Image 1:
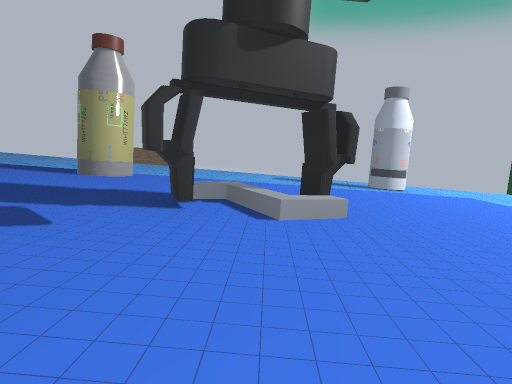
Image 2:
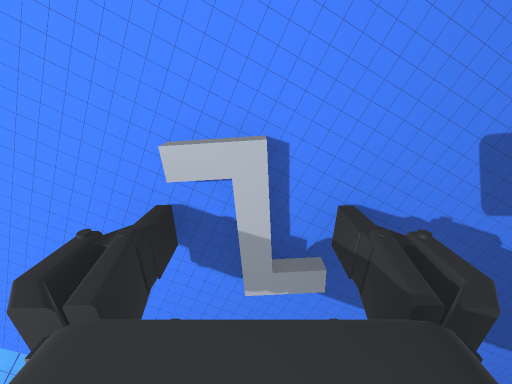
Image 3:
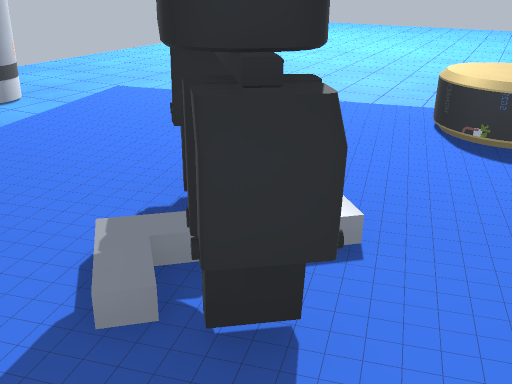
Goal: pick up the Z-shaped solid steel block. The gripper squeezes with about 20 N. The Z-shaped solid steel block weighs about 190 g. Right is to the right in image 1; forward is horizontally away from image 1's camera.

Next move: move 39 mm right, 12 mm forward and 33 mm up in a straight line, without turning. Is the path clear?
Yes
